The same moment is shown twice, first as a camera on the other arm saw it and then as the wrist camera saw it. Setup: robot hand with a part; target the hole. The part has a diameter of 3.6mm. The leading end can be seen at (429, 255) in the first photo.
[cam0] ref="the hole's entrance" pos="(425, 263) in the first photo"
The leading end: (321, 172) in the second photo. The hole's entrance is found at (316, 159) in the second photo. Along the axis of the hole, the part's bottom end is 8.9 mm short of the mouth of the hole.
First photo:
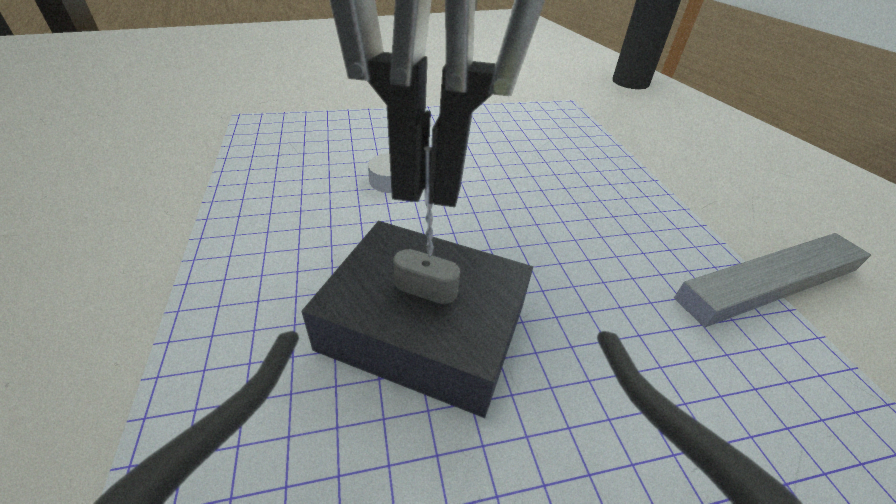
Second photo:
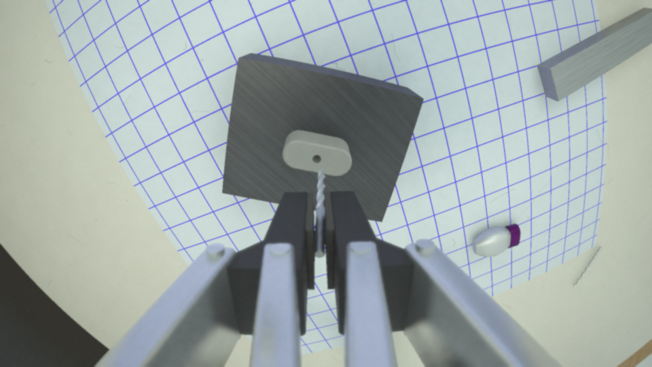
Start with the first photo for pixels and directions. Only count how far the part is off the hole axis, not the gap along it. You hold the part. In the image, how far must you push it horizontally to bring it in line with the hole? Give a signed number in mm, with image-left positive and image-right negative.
+1.7 mm
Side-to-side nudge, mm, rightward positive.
-1.7 mm
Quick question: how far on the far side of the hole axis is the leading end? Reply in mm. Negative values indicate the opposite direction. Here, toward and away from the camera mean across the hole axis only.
-3.3
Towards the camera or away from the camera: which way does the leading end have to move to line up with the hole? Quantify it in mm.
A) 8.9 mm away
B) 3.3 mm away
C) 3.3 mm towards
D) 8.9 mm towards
B
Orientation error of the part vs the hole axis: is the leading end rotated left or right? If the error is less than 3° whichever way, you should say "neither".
neither
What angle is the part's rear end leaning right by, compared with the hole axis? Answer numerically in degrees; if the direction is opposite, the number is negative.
-2.0
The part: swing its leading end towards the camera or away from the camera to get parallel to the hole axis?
towards
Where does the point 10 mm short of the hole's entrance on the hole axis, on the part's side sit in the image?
(426, 248)
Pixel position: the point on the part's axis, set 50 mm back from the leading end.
(428, 164)
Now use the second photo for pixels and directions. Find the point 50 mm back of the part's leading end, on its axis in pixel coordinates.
(319, 240)
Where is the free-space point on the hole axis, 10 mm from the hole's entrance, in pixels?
(316, 167)
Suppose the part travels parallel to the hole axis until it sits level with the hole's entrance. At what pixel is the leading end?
(321, 164)
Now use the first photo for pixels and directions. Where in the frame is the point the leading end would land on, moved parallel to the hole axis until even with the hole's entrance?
(429, 268)
